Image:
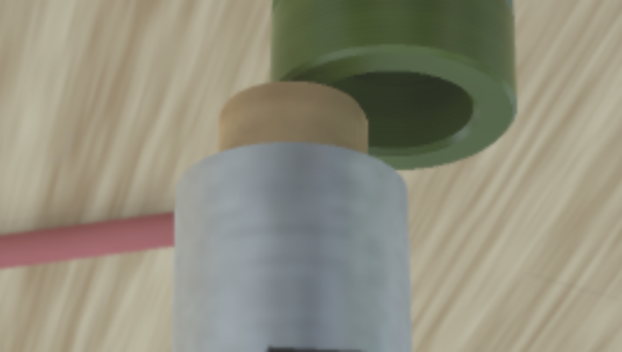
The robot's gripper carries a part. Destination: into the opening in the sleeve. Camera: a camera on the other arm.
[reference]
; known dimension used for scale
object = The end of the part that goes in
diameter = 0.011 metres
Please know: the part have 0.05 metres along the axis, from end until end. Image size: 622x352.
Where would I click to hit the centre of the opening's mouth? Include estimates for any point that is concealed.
(393, 115)

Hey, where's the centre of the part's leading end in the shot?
(292, 116)

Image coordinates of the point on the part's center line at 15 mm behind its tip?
(292, 304)

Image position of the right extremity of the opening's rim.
(473, 117)

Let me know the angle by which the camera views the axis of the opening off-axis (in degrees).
60.9°

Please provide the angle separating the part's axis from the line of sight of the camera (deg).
62.0°

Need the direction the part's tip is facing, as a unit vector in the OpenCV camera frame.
[-0.03, -0.95, 0.32]

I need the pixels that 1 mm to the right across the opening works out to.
13.1

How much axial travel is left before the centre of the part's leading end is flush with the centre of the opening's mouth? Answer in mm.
1.3 mm

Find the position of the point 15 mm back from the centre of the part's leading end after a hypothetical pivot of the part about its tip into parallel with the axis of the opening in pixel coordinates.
(288, 303)

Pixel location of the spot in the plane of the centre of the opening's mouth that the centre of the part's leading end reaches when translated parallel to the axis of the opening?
(293, 100)

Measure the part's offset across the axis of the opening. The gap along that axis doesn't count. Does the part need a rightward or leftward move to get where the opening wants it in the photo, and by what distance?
Rightward, 7.6 mm

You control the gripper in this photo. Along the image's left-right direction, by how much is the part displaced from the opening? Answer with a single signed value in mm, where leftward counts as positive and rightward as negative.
+7.6 mm

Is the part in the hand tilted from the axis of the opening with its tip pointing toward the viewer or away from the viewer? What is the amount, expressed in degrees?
toward, 1.1°

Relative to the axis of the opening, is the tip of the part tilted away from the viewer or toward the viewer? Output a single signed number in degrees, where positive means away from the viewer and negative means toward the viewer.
-1.1

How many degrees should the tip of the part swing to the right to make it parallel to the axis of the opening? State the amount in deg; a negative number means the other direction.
1.2

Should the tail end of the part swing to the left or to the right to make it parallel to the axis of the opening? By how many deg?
left, 1.2°

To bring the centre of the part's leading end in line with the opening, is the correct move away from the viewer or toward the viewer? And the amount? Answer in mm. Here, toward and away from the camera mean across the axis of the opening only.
away, 2.1 mm

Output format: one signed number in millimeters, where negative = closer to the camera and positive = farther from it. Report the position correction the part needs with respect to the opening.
2.1
